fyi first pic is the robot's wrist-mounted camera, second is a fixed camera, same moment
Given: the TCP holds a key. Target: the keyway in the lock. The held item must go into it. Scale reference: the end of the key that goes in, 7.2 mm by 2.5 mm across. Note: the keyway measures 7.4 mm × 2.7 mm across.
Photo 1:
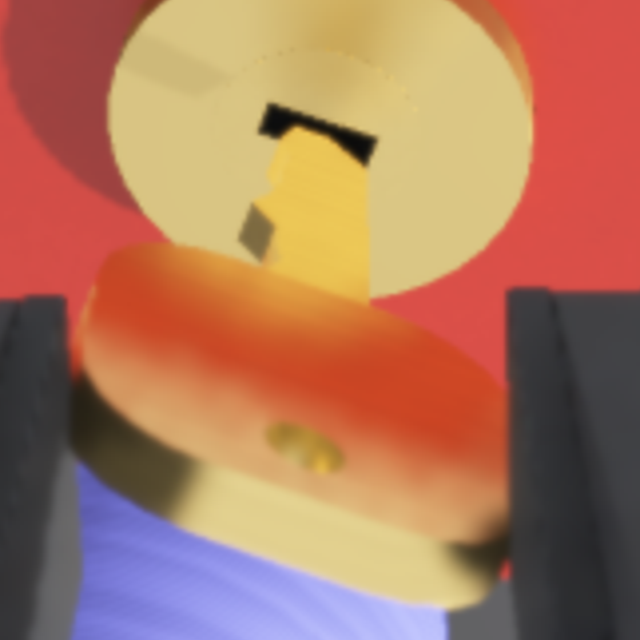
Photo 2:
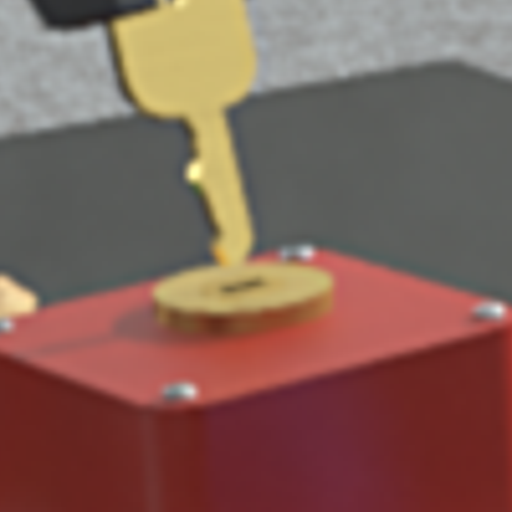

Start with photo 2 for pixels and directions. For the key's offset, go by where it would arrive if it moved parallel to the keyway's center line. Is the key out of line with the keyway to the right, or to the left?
left

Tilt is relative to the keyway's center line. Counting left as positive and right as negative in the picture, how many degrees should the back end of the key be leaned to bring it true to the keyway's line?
-9°

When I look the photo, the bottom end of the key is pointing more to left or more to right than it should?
right

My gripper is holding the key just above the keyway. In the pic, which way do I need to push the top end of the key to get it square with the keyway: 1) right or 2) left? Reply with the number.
1

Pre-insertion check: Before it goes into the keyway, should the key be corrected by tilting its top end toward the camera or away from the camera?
Its top end should be tilted 14° toward the camera.

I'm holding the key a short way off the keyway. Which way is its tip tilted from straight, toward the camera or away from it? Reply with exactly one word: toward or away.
toward

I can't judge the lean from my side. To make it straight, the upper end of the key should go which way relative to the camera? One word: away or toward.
toward
